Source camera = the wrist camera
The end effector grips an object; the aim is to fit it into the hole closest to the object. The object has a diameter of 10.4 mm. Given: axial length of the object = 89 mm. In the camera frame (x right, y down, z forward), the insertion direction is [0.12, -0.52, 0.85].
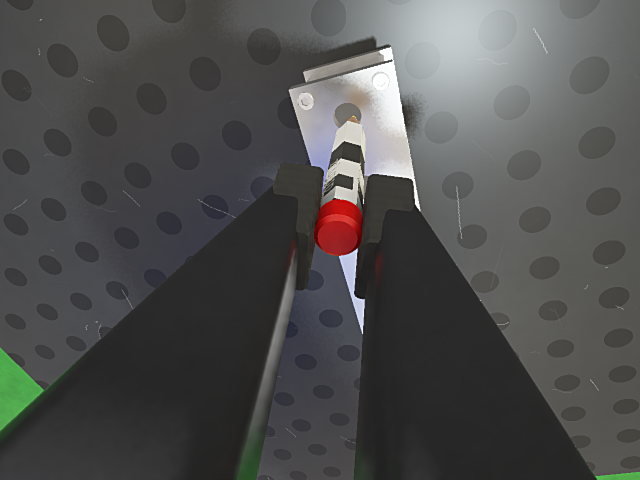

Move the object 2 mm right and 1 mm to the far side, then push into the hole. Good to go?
No. That move goes the wrong way. Shift the object 2 mm left and 1 mm to the far side. Then push it straight in.
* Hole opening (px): (347, 117)
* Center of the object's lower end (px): (353, 117)
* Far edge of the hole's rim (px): (344, 130)
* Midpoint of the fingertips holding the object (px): (342, 199)
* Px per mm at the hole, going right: 2.6
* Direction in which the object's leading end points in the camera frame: [0.10, -0.53, 0.84]
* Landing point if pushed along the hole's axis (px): (353, 115)
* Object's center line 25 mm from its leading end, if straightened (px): (349, 137)
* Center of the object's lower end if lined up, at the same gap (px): (346, 118)
